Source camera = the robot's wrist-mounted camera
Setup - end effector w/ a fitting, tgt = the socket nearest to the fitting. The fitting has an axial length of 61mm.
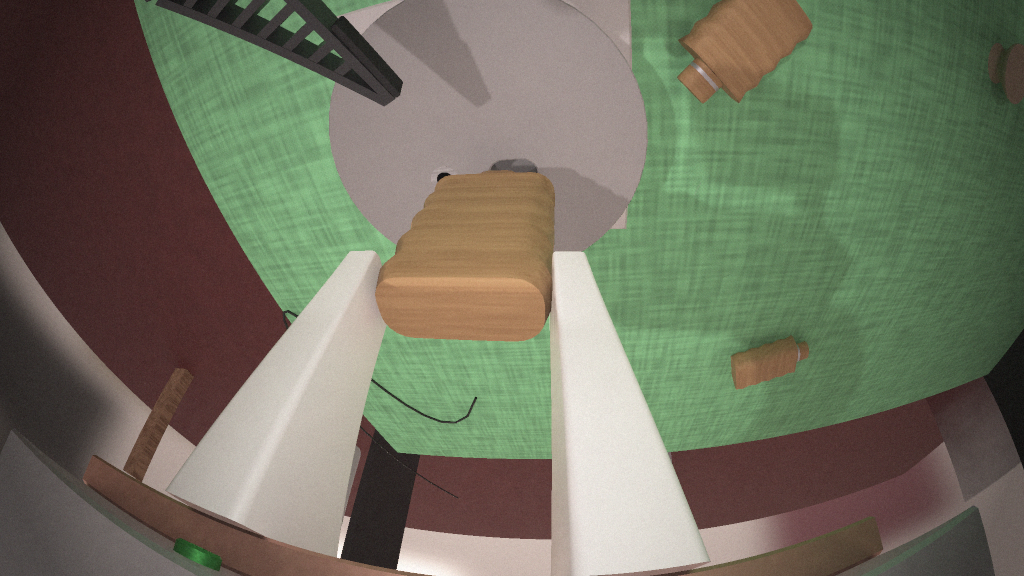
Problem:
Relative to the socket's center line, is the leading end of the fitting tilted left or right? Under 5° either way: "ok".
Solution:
ok
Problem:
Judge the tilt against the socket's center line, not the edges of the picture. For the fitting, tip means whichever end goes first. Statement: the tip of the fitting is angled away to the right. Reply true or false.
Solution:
true
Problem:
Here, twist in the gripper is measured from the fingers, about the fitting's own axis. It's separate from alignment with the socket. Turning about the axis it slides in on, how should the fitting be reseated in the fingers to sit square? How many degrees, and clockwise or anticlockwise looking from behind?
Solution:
3 degrees clockwise
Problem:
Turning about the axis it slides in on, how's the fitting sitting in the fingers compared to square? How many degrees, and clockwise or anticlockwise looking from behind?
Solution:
3 degrees anticlockwise
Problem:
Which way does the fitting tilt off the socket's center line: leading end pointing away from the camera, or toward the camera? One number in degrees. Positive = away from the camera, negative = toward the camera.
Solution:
5
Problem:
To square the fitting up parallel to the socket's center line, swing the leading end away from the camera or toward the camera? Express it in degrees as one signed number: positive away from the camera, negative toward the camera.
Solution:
-5
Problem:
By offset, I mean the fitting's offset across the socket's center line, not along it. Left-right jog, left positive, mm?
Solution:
-4 mm
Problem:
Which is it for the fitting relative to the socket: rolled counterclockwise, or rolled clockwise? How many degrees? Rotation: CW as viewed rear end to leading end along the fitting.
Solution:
2° clockwise
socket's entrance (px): (513, 174)
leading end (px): (498, 184)
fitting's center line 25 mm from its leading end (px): (486, 220)
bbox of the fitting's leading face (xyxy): [475, 170, 522, 197]
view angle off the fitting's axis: 23°
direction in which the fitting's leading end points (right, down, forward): [0.10, -0.60, 0.79]
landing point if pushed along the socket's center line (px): (501, 174)
